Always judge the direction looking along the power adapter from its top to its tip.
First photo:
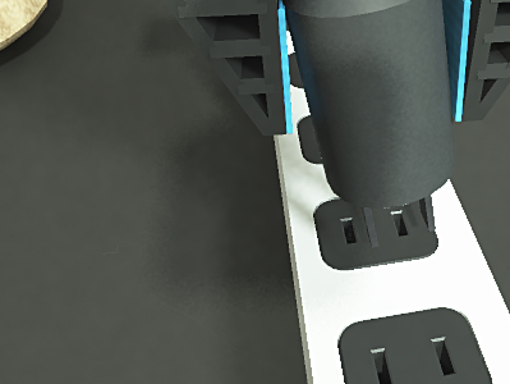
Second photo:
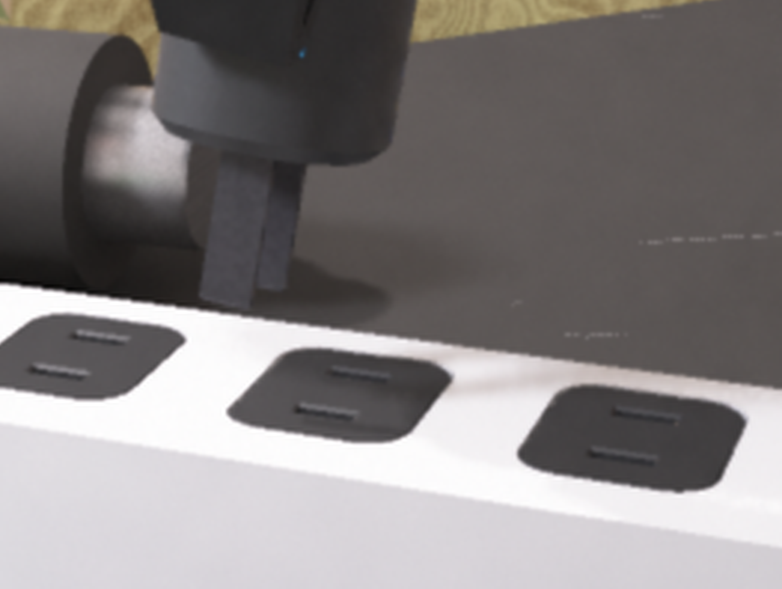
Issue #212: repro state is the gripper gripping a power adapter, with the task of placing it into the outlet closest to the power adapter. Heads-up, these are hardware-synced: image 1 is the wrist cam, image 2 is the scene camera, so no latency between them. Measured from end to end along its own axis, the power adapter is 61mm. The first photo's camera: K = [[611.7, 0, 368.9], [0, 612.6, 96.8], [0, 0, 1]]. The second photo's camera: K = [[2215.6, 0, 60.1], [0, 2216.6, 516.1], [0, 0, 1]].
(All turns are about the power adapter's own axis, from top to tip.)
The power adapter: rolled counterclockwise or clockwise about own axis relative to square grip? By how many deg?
counterclockwise, 5°
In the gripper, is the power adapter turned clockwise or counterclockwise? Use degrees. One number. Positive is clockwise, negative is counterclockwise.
-5
